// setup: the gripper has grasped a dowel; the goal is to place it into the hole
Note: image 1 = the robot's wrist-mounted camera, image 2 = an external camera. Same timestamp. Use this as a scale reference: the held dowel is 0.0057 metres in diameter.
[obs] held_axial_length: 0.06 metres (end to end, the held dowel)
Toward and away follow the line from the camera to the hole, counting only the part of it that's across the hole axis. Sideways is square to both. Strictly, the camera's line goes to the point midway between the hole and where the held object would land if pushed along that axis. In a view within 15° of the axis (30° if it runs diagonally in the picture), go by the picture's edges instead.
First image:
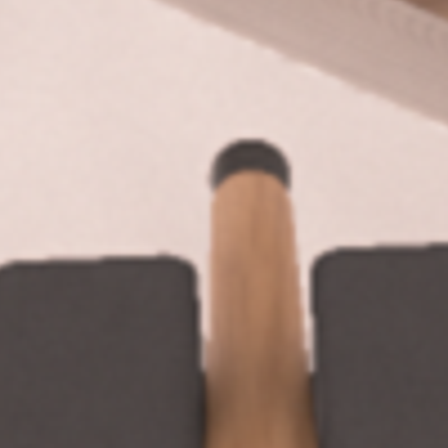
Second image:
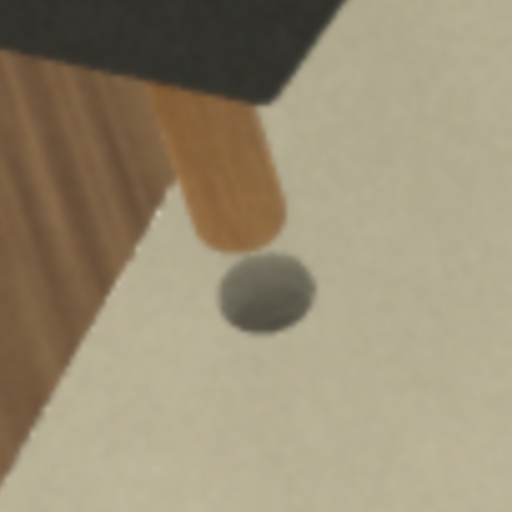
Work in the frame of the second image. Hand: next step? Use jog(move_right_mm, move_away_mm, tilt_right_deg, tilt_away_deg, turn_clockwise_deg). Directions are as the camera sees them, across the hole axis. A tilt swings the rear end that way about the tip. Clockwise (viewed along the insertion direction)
jog(0.1, 0.0, 0, 0, 0)
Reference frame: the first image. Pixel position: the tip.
(251, 211)
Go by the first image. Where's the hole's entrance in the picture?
(250, 178)
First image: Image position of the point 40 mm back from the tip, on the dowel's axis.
(260, 424)
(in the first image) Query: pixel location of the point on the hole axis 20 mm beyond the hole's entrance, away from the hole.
(253, 259)
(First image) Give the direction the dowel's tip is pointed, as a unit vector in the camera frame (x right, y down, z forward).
[-0.02, -0.17, 0.99]
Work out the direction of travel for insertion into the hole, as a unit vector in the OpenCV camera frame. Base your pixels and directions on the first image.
[-0.02, -0.17, 0.99]
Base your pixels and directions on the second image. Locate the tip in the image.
(240, 215)
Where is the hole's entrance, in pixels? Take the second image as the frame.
(266, 293)
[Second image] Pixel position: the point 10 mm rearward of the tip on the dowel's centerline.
(211, 123)
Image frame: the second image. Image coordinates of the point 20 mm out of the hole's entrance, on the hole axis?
(209, 114)
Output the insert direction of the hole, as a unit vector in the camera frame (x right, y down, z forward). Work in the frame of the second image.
[-0.04, 0.50, 0.86]
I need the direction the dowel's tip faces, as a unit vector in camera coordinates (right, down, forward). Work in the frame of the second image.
[-0.04, 0.51, 0.86]
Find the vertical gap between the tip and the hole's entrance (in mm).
9.0 mm
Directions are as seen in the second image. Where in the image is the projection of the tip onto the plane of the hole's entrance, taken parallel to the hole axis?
(265, 293)
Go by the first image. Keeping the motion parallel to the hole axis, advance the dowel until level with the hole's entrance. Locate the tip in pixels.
(250, 177)
